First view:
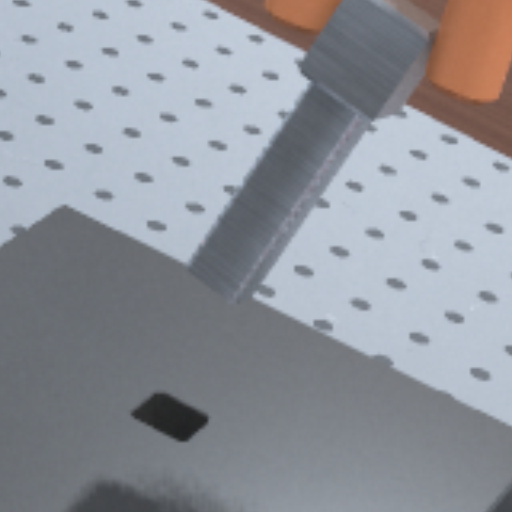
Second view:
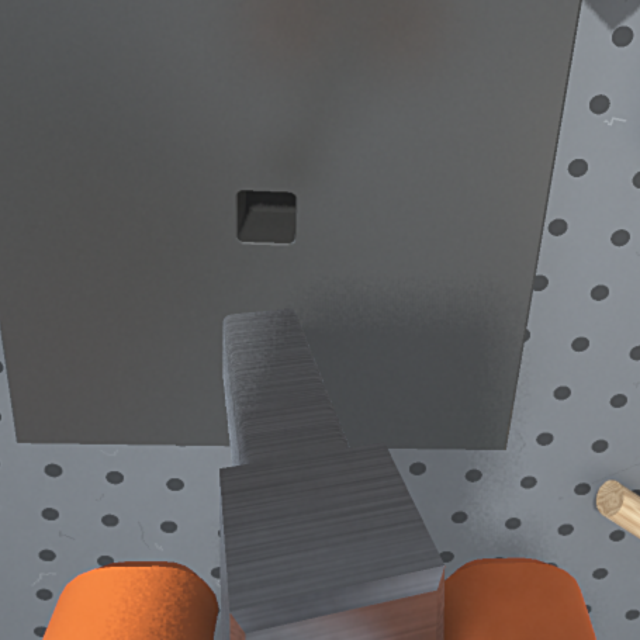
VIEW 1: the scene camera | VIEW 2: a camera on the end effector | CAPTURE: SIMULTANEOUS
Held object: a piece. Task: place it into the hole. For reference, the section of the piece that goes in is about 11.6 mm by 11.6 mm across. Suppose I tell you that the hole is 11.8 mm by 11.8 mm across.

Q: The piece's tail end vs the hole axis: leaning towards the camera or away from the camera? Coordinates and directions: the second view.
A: towards
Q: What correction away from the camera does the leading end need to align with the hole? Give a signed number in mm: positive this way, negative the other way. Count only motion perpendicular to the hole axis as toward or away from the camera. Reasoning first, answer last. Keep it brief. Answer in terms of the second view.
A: The second view: leading end at [260, 346], hole at [266, 218]
The first view: leading end at [218, 281], hole at [170, 415]
Let g be the gap along the axis, d the offset away from the second view's camera, and s the offset to the right in the second view
s ≈ 3.7 mm
In the second view it looks 19.8 mm out along the axis: 0.51 g + 0.86 d - 0.02 s = 19.8
In the first view it looks 25.7 mm out along the axis: 0.84 g - 0.48 d - 0.26 s = 25.7
Solving: g = 33.6 mm, d = 3.2 mm
Answer: -3.2
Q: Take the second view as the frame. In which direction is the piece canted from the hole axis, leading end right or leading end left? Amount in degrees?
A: left, 10 deg
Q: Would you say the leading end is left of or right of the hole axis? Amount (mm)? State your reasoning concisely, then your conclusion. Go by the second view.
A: Leading end at [260, 346], hole at [266, 218]
Gap along the axis ≈ 33.7 mm
Pushed straight in, it lands at [281, 234]
Its miss has a component of 18.3 px right
Scale that way ≈ 4.95 px/mm
Offset = 18.3 / 4.95 = 3.7 mm
Answer: right, 3.7 mm
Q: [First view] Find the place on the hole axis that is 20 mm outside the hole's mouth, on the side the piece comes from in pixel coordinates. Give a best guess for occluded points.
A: [195, 328]
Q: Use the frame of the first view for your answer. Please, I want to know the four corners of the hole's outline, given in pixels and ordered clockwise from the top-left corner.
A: [129, 414], [158, 389], [211, 417], [183, 443]
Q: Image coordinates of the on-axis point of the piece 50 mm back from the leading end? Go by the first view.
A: [370, 58]
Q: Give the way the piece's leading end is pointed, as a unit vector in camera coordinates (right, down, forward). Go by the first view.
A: [-0.49, 0.82, 0.28]
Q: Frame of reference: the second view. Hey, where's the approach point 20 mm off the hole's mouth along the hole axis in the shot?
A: [252, 275]
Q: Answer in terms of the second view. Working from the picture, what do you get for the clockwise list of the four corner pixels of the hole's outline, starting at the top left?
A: [236, 191], [296, 193], [294, 244], [236, 242]
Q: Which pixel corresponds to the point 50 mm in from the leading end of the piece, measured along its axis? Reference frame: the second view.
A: [317, 587]
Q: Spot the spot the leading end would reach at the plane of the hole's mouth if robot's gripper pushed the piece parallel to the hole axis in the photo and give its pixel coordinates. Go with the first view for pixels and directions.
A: [175, 431]
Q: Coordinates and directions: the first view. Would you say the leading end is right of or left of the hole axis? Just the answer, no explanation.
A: right
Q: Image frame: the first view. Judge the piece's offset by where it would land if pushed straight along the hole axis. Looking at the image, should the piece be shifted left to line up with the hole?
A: Yes
